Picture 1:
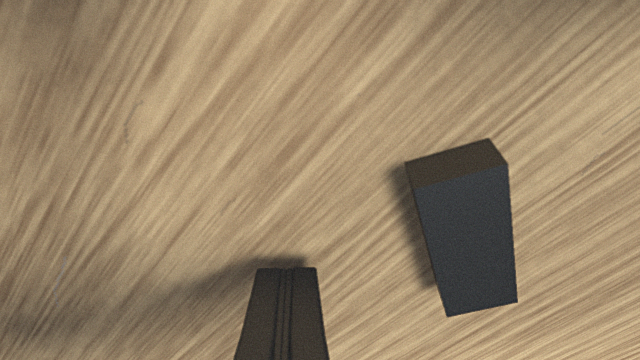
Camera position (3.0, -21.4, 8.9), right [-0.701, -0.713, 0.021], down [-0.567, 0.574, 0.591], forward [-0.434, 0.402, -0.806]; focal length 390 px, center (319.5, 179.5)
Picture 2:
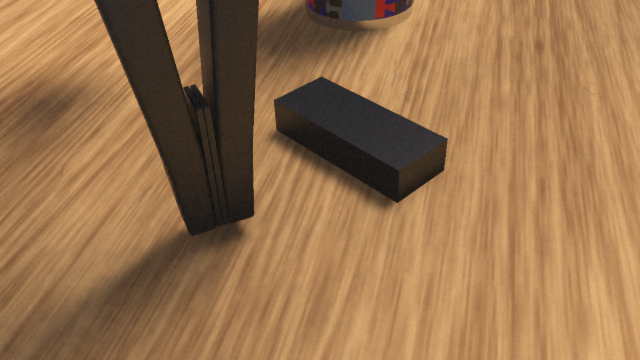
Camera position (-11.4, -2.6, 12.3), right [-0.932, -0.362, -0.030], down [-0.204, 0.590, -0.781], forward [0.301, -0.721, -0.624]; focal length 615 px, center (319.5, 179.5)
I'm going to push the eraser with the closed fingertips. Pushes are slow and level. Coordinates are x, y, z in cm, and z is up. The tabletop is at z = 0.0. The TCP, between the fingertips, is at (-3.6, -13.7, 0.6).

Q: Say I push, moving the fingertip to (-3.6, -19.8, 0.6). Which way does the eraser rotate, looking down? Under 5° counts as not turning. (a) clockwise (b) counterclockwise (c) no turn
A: a

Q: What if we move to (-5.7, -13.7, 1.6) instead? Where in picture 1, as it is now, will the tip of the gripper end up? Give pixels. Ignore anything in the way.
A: (333, 333)

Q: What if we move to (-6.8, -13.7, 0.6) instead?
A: (354, 321)

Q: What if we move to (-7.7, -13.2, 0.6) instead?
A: (359, 336)

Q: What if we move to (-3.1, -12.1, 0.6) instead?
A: (245, 295)
